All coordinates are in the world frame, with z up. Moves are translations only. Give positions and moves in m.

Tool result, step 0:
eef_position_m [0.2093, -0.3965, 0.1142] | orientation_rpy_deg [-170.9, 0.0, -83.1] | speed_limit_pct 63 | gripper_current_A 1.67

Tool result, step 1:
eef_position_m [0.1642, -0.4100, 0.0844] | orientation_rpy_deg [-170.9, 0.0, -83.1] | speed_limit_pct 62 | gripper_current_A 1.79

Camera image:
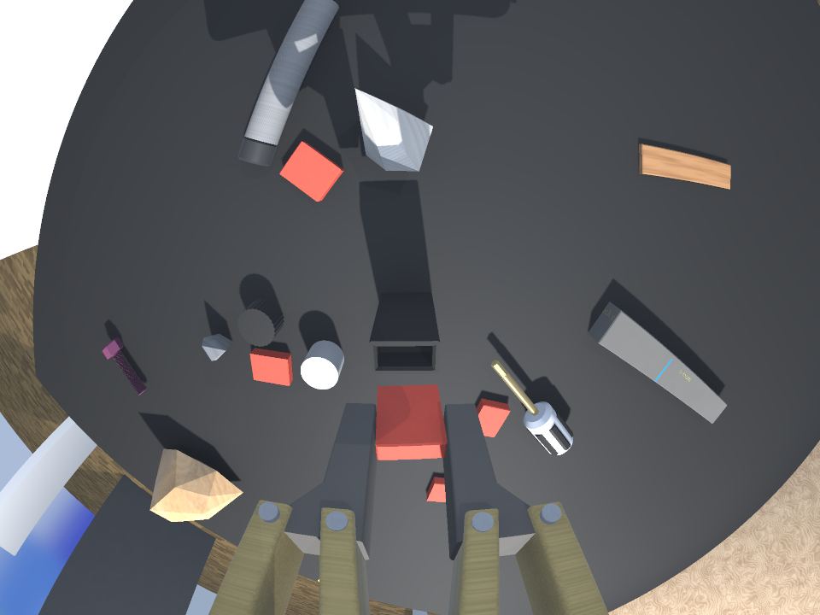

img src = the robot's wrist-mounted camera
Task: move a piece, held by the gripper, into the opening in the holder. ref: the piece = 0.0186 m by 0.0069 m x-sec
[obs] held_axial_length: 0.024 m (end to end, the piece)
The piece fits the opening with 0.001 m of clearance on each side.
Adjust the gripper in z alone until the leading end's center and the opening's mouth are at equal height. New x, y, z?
[0.1642, -0.4100, 0.0642]
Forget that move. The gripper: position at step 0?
[0.2093, -0.3965, 0.1142]
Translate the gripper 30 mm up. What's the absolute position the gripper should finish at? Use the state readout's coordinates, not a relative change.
[0.1642, -0.4100, 0.1144]
